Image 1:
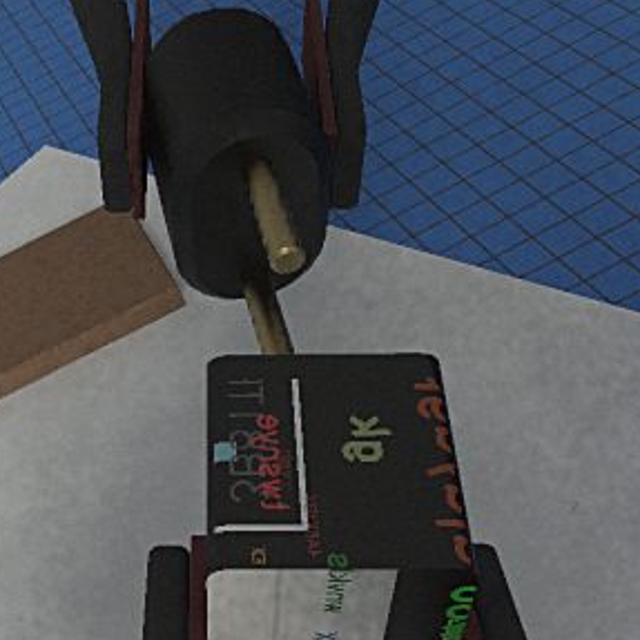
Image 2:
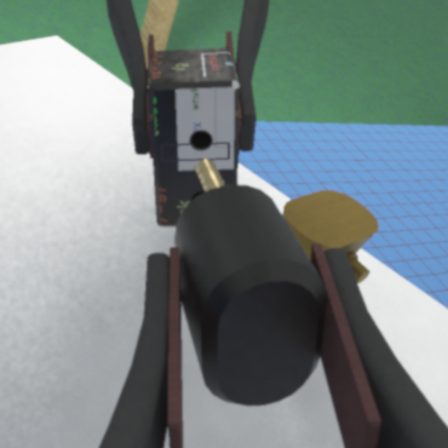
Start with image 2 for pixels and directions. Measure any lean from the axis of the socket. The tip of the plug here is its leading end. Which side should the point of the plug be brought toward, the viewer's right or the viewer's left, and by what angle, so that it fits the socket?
The viewer's right, 10°
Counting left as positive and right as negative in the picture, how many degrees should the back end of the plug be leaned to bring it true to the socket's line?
10°
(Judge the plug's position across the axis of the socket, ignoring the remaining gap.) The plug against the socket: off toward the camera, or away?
toward the camera
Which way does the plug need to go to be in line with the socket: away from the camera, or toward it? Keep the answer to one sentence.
It needs to go away from the camera.
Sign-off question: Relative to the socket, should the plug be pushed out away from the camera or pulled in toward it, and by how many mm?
Out away from the camera, 5.4 mm
